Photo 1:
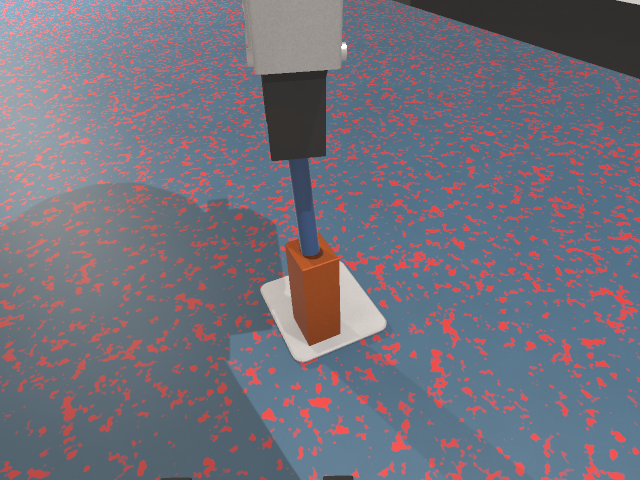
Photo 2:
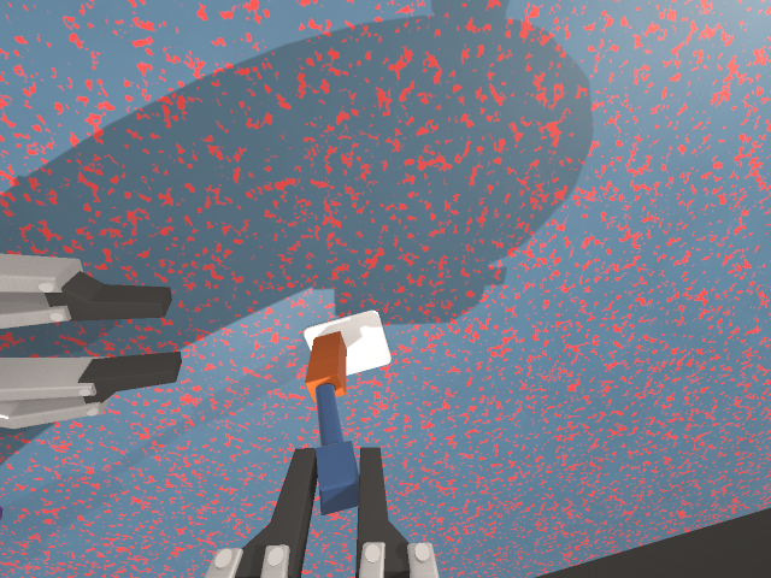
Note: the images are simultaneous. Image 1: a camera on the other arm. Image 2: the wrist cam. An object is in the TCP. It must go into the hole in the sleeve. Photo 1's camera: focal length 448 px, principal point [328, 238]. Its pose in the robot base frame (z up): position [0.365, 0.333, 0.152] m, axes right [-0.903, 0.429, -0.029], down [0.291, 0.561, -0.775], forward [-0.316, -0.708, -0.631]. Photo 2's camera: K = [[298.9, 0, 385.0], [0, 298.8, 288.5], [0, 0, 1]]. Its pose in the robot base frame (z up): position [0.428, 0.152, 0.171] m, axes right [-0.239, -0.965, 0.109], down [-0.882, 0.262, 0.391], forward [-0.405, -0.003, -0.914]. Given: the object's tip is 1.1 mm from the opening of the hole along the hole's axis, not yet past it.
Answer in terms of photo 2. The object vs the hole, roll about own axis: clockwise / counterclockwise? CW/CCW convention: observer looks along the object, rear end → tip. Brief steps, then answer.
Across its tip, its midline runs from [315, 391] to [334, 388]
Matched to the hole, that would run from [315, 393] to [333, 386]
So it's rolled about 16° clockwise
Answer: Clockwise
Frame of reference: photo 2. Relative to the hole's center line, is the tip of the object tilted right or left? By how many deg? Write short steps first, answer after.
Tip at [324, 389]
50 mm back along its center line: [335, 465]
If it were straight, that would be at [315, 471]
The difference has a component of 19.2 px right
At about 2.37 px/mm, that's 19.2 / 2.37 = 8.1 mm
Its rear end leans asin(8.1 / 50) = 9° that way, so its tip points left
Answer: 9 degrees left
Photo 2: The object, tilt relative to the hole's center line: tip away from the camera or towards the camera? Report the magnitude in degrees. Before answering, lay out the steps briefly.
Tip at [324, 389]
50 mm back along its center line: [335, 465]
If it were straight, that would be at [315, 471]
The difference has a component of 4.6 px towards the camera
At about 1.62 px/mm, that's 4.6 / 1.62 = 2.8 mm
Its rear end leans asin(2.8 / 50) = 3° that way, so its tip points away from the camera
Answer: 3 degrees away
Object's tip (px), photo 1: [309, 249]
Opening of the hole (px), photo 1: [311, 250]
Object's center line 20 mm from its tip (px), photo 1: [304, 205]
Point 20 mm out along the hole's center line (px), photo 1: [308, 211]
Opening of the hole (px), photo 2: [325, 389]
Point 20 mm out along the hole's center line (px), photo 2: [322, 416]
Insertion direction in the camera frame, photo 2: [-0.11, -0.39, 0.91]
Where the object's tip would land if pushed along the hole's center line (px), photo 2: [324, 388]
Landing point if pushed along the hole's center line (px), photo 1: [310, 251]
